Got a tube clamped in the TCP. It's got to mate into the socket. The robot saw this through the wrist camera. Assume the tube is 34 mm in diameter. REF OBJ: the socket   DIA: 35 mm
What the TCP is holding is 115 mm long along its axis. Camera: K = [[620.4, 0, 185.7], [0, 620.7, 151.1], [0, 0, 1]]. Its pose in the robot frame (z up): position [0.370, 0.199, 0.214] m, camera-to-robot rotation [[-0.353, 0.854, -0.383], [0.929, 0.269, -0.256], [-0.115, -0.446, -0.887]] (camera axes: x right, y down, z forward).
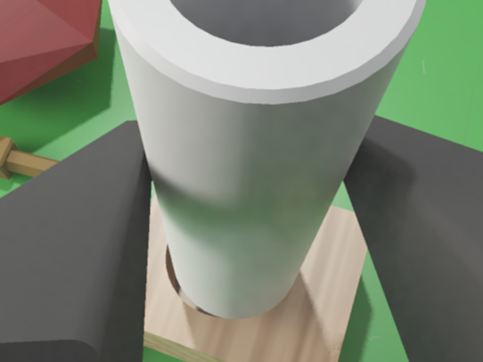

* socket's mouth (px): (225, 255)
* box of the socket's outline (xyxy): [165, 199, 286, 317]
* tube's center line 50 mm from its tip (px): (242, 187)
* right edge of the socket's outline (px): (285, 245)
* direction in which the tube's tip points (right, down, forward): [0.04, 0.42, 0.90]
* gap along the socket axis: 0.89 cm
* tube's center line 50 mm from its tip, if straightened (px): (224, 181)
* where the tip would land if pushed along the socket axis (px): (236, 264)

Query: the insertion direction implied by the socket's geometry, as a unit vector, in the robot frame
[0.00, 0.00, -1.00]

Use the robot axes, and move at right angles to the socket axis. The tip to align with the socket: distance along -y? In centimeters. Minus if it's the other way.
+0.39

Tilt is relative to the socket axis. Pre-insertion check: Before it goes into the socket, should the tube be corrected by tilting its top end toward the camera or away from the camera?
Its top end should be tilted 2° away from the camera.

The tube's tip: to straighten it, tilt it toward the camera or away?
Toward, by 2°.

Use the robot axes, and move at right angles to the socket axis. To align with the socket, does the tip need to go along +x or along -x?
-x

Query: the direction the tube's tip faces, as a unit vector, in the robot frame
[0.00, -0.08, -1.00]

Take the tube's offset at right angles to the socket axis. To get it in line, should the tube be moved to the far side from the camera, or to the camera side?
To the far side from the camera, 3.1 mm.

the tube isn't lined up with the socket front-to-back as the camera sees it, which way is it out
forward, toward the camera
